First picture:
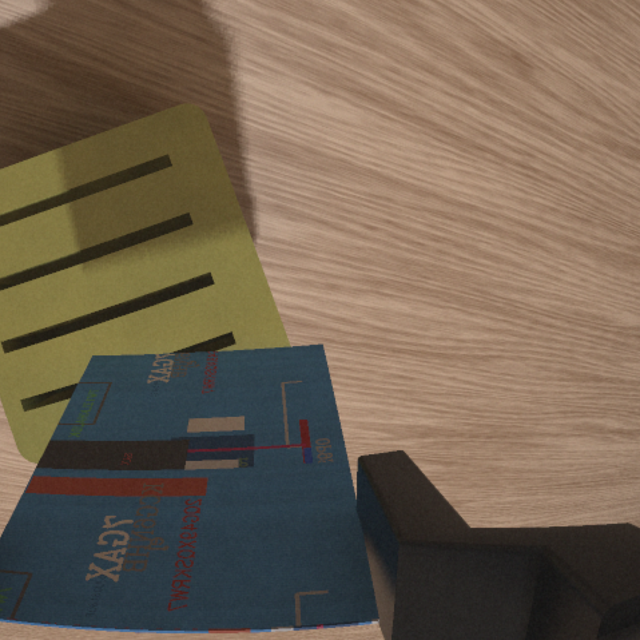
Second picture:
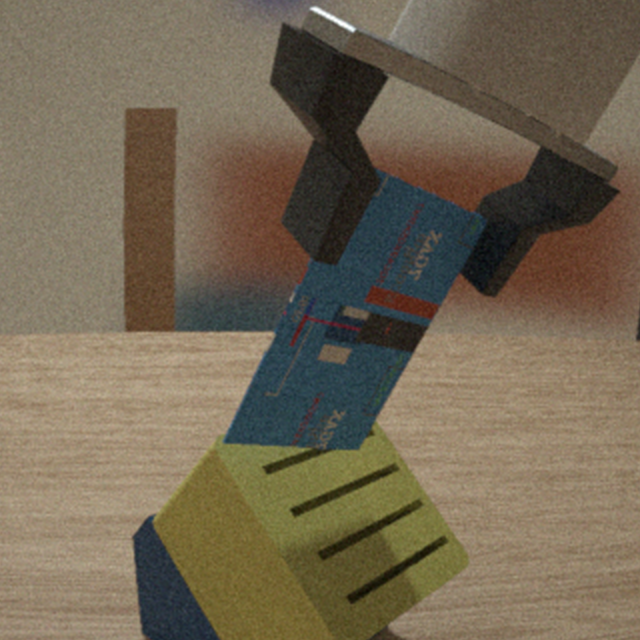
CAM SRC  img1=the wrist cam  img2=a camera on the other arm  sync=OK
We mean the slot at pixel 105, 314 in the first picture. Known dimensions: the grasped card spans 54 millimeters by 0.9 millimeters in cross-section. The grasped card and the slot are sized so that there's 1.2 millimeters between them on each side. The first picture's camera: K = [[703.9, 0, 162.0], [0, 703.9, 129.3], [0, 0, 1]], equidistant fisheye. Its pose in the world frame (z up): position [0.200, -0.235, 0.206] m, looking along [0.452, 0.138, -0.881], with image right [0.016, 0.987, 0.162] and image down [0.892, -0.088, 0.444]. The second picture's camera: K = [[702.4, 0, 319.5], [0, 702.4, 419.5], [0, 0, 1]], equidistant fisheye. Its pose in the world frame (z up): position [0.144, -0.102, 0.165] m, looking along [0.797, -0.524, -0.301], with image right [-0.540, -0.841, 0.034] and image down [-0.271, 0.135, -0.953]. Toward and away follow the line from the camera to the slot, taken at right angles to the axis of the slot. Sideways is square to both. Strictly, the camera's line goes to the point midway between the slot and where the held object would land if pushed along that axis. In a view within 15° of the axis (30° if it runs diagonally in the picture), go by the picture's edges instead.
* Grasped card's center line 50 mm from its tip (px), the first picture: [187, 477]
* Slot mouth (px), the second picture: [349, 487]
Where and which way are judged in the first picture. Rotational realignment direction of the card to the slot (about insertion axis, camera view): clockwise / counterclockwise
counterclockwise
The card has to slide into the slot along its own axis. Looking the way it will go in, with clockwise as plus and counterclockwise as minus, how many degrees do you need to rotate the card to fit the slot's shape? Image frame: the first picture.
-15.6°
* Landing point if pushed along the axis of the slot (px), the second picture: [279, 463]
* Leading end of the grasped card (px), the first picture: [206, 353]
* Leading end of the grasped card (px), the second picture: [295, 446]
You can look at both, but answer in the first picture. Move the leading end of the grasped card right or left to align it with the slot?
Left
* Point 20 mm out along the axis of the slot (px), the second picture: [384, 456]
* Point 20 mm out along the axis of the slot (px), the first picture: [91, 317]
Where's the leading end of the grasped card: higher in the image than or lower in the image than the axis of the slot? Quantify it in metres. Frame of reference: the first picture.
Lower, 0.0086 m
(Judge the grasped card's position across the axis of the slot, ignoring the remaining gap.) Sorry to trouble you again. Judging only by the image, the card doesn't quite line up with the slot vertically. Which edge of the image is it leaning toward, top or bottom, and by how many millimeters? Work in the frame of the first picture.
Bottom, 8.6 mm
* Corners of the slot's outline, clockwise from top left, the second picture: [288, 508], [395, 462], [400, 469], [294, 517]
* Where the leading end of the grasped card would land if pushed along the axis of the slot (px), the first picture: [206, 349]
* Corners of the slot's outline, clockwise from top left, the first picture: [0, 341], [210, 271], [214, 284], [4, 353]
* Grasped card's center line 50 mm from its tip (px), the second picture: [370, 305]
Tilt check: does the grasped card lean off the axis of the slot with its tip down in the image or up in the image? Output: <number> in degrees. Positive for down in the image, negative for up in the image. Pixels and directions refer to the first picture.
-20.4
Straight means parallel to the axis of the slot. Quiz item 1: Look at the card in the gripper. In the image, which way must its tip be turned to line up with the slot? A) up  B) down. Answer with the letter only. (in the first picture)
B
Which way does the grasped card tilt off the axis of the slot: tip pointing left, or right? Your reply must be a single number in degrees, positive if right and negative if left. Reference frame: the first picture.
2.7
